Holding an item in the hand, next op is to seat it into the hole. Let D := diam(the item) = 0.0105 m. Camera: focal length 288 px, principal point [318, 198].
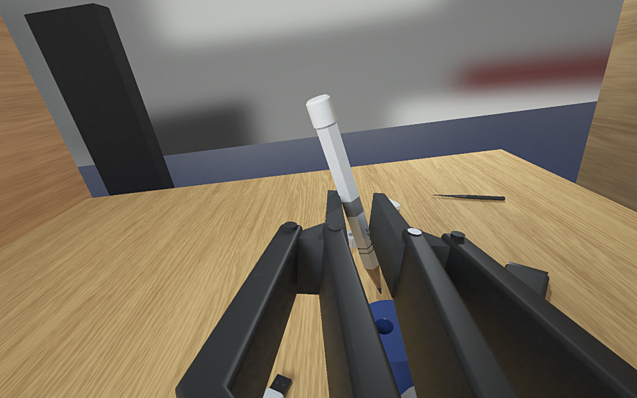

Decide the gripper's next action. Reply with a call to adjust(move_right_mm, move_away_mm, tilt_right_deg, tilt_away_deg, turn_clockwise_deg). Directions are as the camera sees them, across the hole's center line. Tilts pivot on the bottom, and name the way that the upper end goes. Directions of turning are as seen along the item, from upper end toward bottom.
adjust(0.6, -2.5, 11, 6, 0)
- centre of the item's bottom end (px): [380, 293]
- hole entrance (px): [383, 326]
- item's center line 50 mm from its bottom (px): [359, 227]
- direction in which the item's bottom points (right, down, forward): [0.32, 0.83, 0.46]
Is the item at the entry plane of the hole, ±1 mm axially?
no
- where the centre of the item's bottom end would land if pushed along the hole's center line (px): [382, 322]
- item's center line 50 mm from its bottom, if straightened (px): [377, 220]
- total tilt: 12°
